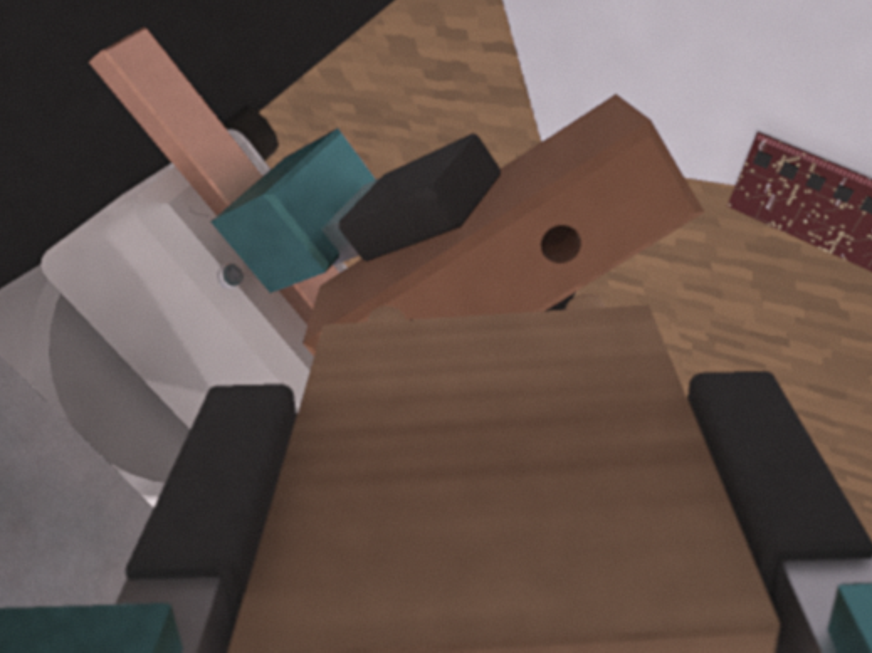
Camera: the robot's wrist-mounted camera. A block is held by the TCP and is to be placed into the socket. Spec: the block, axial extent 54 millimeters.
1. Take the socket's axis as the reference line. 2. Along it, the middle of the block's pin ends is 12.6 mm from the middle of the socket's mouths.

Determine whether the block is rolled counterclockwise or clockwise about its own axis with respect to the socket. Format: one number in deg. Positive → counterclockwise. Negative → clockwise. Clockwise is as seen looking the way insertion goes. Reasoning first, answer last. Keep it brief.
Across its tip, its midline runs from x=368, y=321 to x=603, y=306
Matched to the socket, that would run from x=390, y=368 to x=588, y=256
So it's rolled about 29° clockwise
So: -29

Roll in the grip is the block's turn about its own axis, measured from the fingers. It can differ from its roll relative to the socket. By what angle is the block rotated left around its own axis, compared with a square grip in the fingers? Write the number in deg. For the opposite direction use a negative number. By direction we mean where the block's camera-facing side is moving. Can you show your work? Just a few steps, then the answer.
Across its tip, its midline runs from x=368, y=321 to x=603, y=306
Square in the fingers, that would run from x=368, y=317 to x=603, y=311
So it's rolled about 2° left
So: 2

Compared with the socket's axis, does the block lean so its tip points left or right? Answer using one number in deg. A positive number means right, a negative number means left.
4

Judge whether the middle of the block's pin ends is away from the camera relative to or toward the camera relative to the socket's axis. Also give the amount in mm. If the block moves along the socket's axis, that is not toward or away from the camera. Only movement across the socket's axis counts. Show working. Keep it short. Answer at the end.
Tip at x=486, y=314, socket at x=485, y=291
Gap along the axis ≈ 12.6 mm
Pushed straight in, it lands at x=479, y=278
Its miss has a component of 14.0 px toward the camera
Scale that way ≈ 6.11 px/mm
Offset = 14.0 / 6.11 = 2.3 mm
So: Toward, 2.3 mm

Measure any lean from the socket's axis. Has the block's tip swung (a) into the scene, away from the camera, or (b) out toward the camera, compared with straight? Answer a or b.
b

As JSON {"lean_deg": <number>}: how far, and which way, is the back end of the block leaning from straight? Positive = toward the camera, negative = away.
{"lean_deg": -5}
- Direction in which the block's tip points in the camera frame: [-0.02, -0.44, 0.90]
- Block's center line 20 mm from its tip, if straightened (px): x=499, y=390
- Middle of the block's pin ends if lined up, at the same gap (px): x=492, y=328
